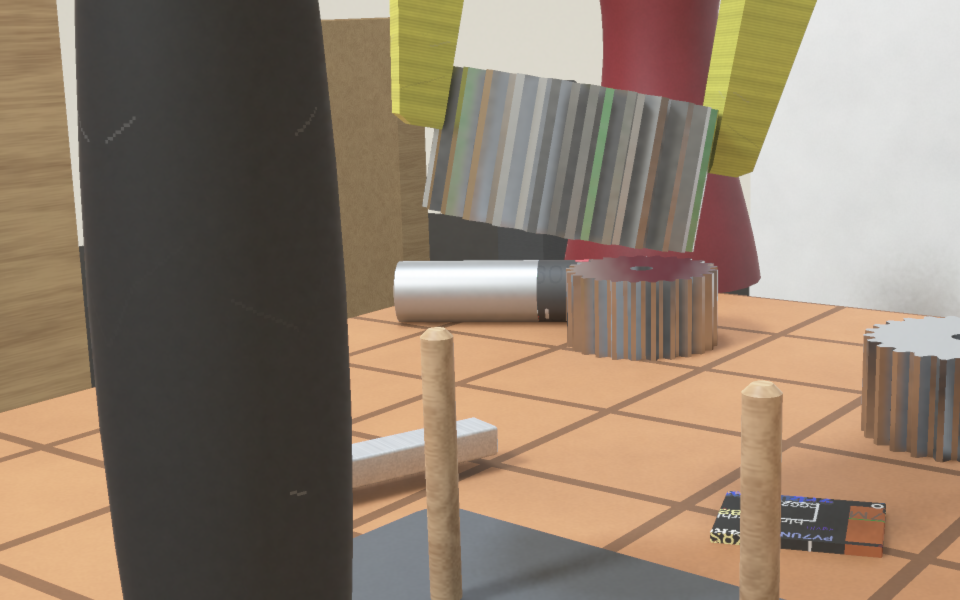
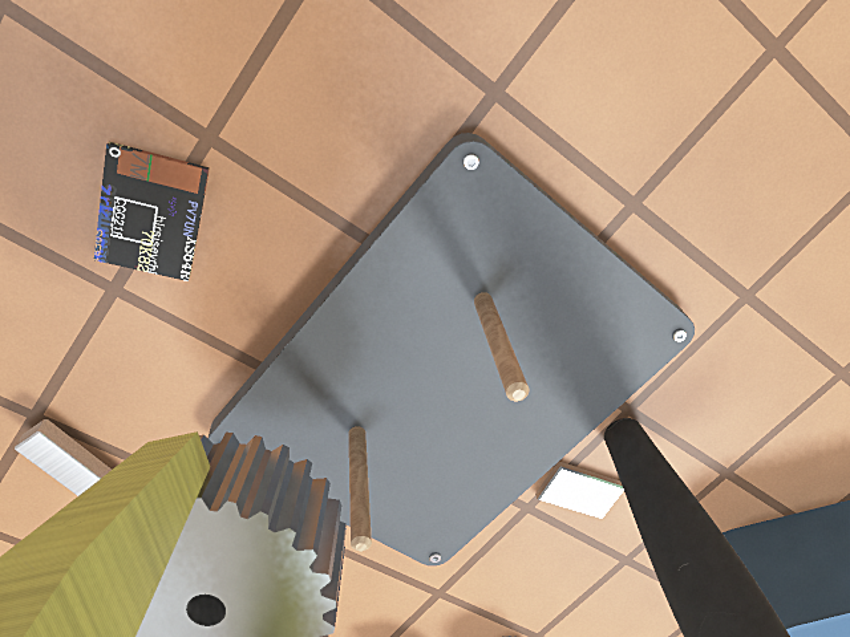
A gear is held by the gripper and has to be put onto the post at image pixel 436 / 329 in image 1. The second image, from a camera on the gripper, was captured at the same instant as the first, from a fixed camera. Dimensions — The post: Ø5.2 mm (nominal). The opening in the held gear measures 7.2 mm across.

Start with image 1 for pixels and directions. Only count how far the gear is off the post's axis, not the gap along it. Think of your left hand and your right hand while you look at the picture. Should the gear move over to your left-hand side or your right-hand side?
It should move over to the left-hand side.
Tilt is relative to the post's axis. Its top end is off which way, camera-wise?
Away from the camera.
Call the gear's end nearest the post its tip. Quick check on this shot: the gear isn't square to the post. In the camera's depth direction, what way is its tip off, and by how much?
Toward the camera, 4°
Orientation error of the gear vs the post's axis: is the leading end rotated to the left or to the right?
Left
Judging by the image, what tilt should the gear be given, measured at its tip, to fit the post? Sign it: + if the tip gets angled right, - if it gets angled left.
11°
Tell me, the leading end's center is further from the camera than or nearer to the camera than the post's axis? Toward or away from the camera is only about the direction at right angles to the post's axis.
Further
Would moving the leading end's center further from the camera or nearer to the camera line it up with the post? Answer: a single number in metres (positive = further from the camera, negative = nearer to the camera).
-0.0262
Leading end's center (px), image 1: (557, 227)
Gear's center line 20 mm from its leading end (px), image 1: (577, 111)
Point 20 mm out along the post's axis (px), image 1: (431, 200)
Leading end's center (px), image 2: (235, 531)
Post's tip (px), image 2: (361, 547)
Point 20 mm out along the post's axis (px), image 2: (363, 617)
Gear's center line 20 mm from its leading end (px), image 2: (211, 595)
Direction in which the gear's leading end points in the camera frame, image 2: [-0.03, -0.32, 0.95]
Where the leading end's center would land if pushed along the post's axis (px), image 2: (242, 493)
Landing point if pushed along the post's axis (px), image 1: (558, 292)
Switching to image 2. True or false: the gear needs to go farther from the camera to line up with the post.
True
